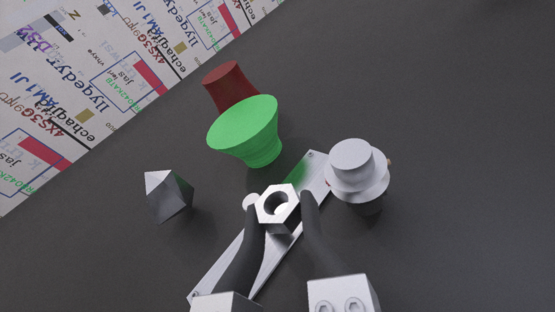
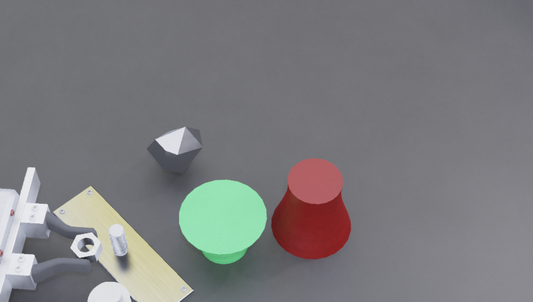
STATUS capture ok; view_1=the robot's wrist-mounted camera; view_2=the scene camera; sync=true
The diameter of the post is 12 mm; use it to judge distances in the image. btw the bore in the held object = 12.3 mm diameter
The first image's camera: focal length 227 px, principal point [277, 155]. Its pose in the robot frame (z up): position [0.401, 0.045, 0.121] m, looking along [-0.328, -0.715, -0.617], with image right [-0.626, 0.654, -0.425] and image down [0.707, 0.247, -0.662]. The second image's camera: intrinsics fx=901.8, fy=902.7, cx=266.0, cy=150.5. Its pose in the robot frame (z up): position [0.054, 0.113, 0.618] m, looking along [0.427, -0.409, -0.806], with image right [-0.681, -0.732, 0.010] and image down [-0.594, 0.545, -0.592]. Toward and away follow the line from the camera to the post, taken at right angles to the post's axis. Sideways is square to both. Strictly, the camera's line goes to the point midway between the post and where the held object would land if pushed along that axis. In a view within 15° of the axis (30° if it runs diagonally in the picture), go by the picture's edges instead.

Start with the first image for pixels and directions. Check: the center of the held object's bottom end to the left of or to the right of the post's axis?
Right
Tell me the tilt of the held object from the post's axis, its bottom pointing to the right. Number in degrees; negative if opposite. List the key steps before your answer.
Bottom at [285, 214]
10 mm back along its center line: [275, 202]
If it were straight, that would be at [275, 202]
The difference has a component of 0.1 px to the left
At about 2.31 px/mm, that's 0.1 / 2.31 = 0.0 mm
Its tail end leans asin(0.0 / 10) = 0° that way
So: 0
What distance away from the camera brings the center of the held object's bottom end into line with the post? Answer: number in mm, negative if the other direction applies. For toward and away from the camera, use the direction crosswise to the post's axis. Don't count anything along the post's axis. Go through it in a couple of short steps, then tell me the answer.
The first image: bottom at [285, 214], post at [250, 201]
The second image: bottom at [87, 252], post at [116, 230]
Let g be the gap along the axis, d the offset away from the first image's camera, and s the offset to the right in the first image
s ≈ 8.7 mm
In the first image it looks -15.3 mm out along the axis: 0.73 g + 0.68 d - 0.03 s = -15.3
In the second image it looks -23.6 mm across the axis (right is positive): 0.97 d + 0.26 s = -23.6
Solving: g = 4.2 mm, d = -26.7 mm
So: 26.7
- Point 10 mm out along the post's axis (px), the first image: [241, 191]
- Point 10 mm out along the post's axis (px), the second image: [114, 223]
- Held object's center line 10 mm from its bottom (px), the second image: [85, 245]
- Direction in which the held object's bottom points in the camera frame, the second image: [0.00, 0.59, 0.81]
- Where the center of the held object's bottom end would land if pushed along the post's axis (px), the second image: [88, 254]
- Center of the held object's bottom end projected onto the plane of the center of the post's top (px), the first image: [288, 218]
